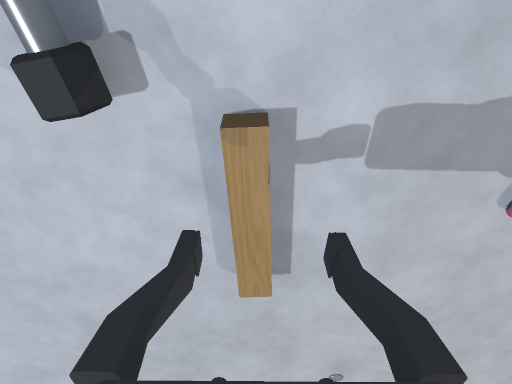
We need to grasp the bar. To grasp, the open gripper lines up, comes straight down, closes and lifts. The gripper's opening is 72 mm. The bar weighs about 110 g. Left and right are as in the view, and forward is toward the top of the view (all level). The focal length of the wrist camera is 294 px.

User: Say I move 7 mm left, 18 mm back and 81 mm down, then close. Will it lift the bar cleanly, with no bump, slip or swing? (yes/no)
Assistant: yes

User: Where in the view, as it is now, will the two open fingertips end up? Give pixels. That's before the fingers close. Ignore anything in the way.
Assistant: [209, 191] and [295, 193]

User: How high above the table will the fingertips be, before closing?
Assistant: 14 mm
